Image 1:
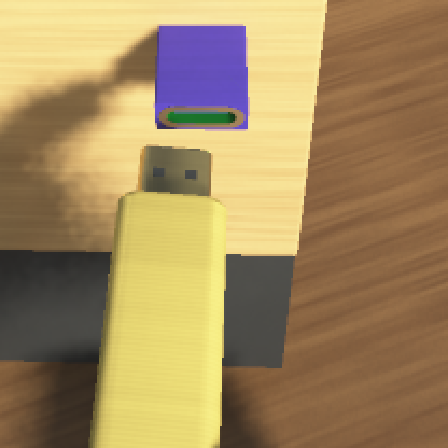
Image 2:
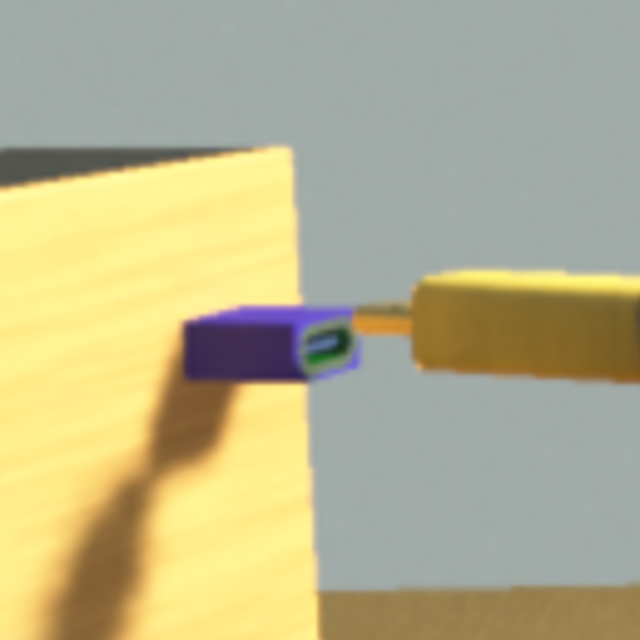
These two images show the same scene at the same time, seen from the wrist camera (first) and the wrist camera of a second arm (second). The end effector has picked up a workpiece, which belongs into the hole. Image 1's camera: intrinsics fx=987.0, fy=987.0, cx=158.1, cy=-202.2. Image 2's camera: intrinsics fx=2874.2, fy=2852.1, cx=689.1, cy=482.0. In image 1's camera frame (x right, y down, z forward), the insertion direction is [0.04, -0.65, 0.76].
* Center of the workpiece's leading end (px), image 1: (176, 151)
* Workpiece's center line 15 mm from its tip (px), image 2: (523, 324)
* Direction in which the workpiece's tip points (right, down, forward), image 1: [0.08, -0.66, 0.75]
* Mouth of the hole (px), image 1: (201, 117)
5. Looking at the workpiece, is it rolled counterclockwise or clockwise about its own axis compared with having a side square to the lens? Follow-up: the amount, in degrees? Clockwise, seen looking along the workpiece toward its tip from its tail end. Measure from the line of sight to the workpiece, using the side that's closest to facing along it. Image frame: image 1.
1.1° counterclockwise
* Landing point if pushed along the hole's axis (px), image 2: (310, 314)
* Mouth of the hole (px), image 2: (327, 345)
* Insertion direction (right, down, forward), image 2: [-0.92, -0.04, 0.38]
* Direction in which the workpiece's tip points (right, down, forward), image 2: [-0.91, -0.07, 0.42]
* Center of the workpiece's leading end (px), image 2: (374, 316)
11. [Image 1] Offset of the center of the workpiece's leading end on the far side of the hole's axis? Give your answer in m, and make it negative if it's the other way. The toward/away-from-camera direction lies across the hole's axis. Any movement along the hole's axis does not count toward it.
-0.0032
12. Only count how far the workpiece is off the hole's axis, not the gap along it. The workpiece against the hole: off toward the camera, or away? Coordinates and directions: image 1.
toward the camera
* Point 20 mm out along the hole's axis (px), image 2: (526, 351)
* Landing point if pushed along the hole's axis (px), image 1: (177, 102)
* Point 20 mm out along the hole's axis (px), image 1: (200, 283)
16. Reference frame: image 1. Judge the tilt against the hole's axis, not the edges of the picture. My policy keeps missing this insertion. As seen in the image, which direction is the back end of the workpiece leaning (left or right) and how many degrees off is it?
Left, 2.6 degrees
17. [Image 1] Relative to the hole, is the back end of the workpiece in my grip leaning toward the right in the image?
No
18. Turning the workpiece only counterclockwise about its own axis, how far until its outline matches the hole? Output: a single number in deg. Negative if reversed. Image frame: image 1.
2.5
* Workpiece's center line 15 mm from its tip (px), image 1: (166, 284)
